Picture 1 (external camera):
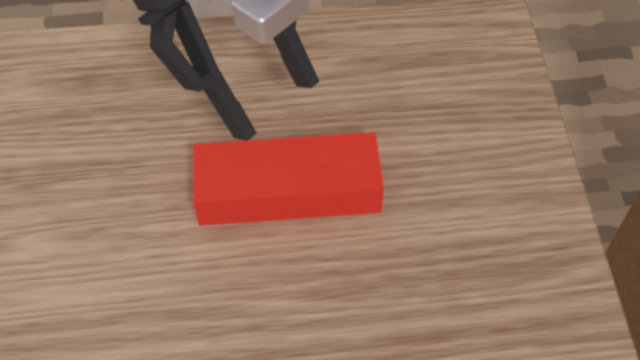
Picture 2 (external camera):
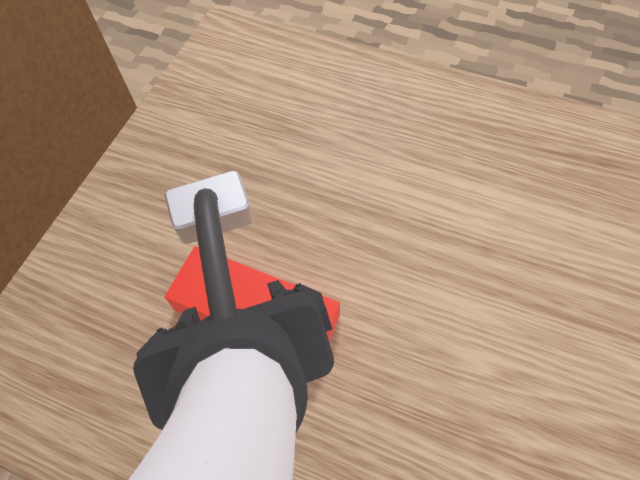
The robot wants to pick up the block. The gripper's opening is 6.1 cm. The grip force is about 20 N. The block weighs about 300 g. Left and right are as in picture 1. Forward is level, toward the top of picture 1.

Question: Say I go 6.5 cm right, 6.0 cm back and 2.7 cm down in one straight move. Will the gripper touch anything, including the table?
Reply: No
